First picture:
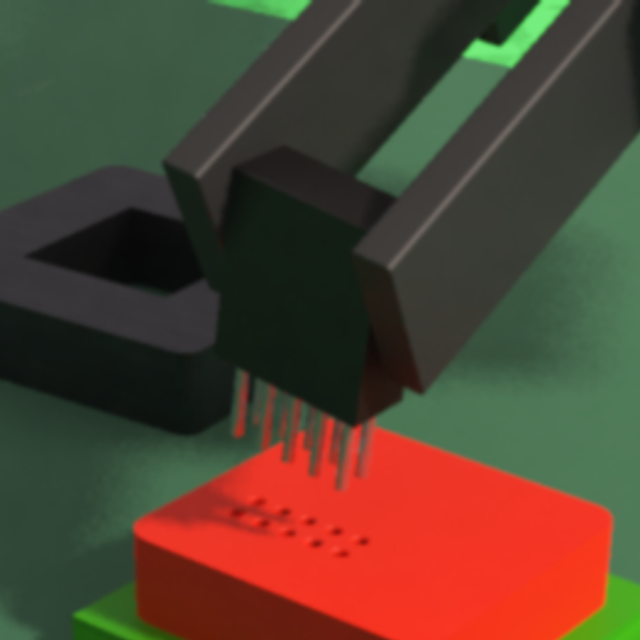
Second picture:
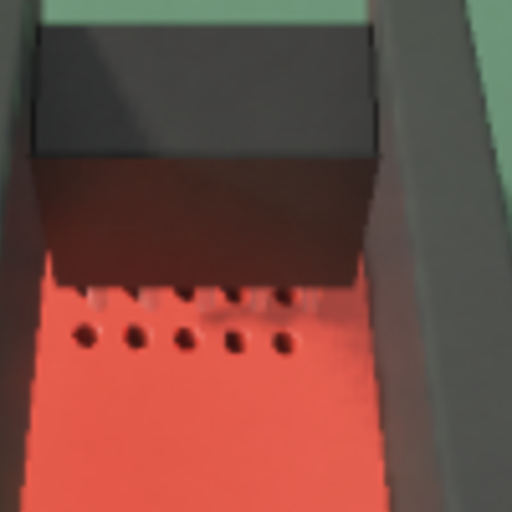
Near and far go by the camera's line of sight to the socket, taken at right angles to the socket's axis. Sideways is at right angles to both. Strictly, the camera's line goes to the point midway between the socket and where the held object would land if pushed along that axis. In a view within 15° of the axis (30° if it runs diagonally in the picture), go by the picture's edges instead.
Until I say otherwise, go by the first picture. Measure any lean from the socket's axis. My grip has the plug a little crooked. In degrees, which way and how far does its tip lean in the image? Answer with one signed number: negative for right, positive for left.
5.4°
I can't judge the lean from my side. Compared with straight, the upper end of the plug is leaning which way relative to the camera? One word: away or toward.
toward
